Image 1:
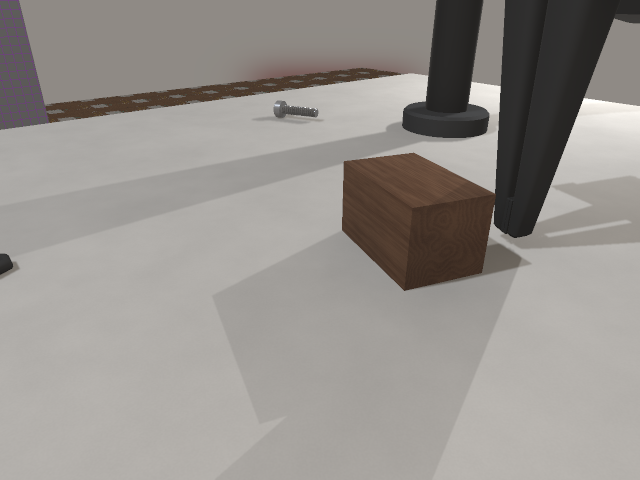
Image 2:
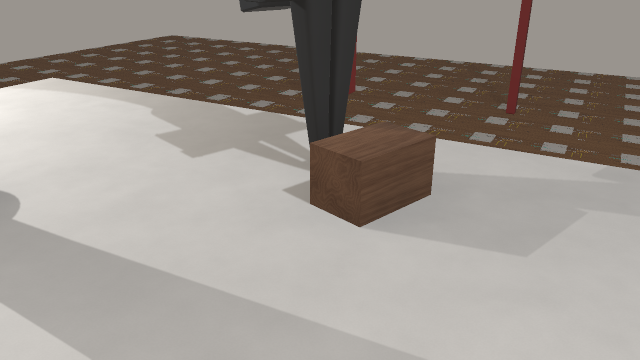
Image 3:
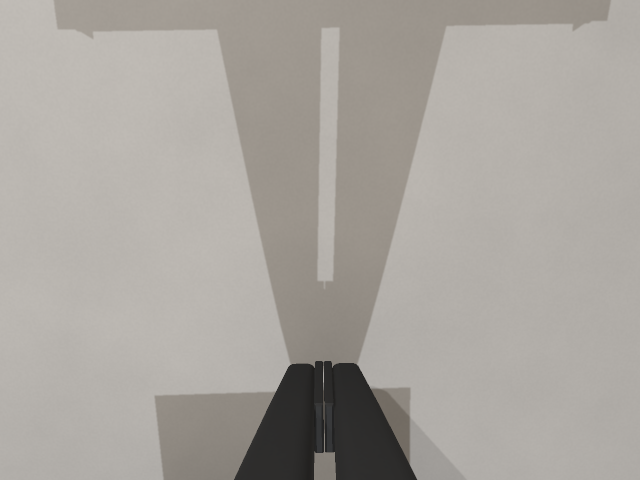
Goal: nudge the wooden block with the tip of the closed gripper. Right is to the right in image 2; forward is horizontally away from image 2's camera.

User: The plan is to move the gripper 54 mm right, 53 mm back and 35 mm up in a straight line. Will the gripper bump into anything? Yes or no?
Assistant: Yes
